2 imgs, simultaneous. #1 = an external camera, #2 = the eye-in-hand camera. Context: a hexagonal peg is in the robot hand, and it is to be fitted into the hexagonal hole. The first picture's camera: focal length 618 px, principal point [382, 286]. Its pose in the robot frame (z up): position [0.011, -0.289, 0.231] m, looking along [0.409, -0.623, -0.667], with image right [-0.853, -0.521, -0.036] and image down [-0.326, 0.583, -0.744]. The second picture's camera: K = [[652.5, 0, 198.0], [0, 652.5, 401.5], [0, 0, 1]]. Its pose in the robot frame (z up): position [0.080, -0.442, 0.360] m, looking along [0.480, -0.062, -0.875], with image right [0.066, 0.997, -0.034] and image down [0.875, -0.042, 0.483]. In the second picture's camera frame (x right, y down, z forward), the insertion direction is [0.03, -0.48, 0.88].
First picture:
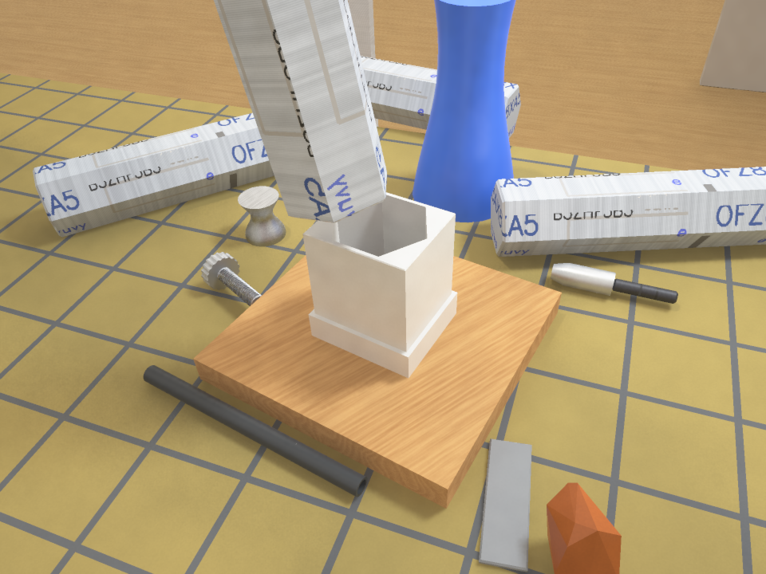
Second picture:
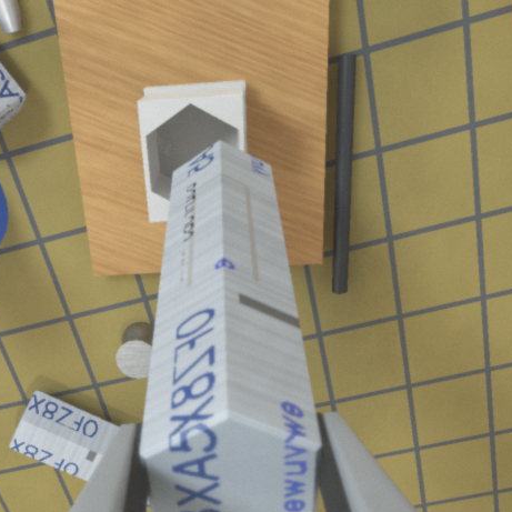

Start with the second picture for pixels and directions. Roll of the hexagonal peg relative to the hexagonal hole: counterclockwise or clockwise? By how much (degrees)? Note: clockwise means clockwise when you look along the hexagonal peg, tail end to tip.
0°
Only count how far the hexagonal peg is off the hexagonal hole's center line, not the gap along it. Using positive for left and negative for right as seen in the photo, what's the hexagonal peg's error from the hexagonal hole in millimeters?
-12 mm
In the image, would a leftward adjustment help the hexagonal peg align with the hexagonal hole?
Yes
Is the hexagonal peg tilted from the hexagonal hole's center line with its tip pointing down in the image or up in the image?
Up
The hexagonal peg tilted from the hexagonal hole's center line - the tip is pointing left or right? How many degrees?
Left, 1°
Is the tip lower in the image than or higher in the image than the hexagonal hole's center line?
Lower
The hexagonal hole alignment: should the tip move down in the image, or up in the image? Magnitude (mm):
Up, 10 mm
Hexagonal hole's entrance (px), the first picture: [380, 222]
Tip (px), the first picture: [339, 196]
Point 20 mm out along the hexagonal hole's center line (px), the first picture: [378, 179]
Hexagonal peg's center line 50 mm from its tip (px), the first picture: [301, 63]
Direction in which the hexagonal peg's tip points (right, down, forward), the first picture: [0.21, 0.79, 0.57]
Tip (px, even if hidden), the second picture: [223, 194]
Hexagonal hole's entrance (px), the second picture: [194, 161]
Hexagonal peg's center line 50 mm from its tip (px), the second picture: [225, 256]
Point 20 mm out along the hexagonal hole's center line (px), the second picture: [192, 170]
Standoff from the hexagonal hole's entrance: 16 mm
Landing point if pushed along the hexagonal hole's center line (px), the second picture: [223, 186]
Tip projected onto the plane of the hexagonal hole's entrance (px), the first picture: [343, 230]
